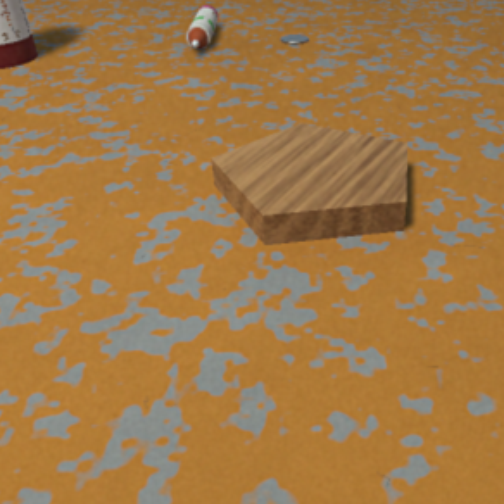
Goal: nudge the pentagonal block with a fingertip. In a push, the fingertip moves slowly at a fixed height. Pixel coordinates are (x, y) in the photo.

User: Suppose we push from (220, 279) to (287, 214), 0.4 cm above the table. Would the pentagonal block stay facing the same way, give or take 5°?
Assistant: Yes
